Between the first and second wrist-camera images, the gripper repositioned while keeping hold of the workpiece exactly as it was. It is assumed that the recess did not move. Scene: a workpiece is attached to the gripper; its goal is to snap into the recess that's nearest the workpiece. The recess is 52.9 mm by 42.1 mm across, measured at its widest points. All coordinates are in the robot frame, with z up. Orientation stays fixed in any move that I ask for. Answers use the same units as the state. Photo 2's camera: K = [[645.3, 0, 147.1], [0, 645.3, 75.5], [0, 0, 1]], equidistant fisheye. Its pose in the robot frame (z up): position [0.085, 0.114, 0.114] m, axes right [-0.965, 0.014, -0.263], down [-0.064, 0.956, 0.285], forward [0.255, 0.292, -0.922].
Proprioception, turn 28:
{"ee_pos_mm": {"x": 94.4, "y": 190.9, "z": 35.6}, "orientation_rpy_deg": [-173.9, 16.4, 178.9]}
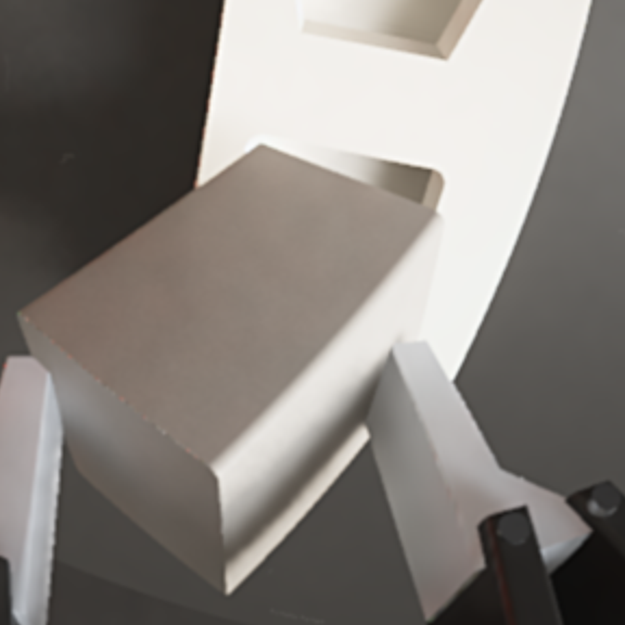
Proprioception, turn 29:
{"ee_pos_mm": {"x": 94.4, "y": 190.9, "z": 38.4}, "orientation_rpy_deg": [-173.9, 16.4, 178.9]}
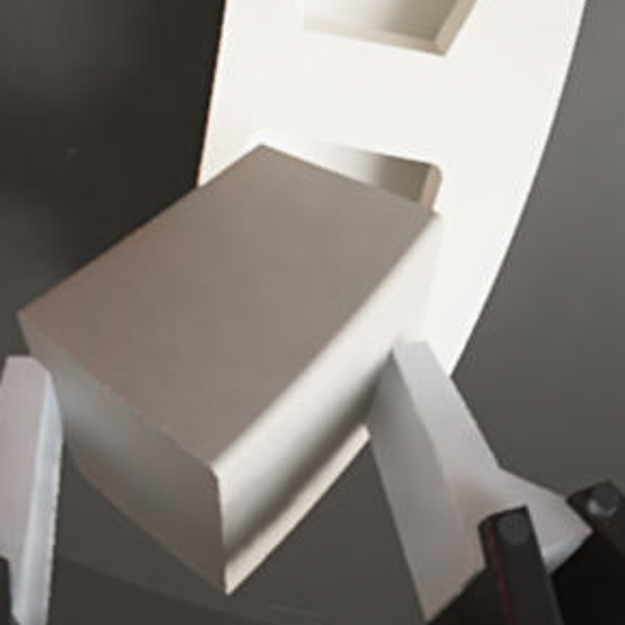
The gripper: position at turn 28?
{"x": 94.4, "y": 190.9, "z": 35.6}
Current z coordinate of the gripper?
38.4 mm
